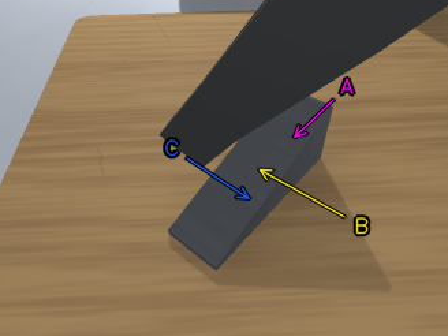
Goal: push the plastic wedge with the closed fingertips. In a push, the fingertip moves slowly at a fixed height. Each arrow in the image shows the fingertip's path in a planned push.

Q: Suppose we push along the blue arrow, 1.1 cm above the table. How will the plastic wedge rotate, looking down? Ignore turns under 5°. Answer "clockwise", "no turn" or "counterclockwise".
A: counterclockwise
